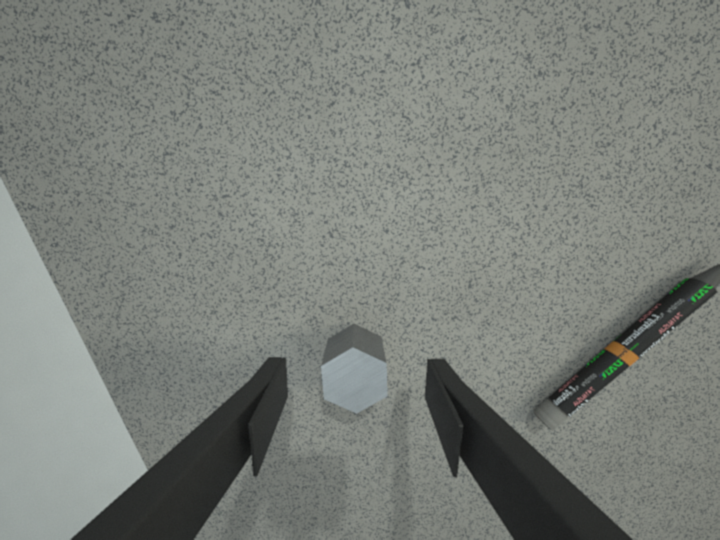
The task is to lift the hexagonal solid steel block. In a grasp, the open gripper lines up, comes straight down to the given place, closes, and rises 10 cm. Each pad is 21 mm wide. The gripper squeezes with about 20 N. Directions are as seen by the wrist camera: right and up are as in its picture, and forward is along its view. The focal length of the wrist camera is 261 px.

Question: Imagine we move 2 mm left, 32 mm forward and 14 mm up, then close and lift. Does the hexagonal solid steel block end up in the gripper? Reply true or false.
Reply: true

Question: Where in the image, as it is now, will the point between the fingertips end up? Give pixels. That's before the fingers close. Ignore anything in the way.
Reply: (353, 333)

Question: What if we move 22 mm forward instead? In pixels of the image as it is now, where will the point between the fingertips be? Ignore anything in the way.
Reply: (357, 361)

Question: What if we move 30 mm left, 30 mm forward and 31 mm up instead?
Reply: (306, 305)
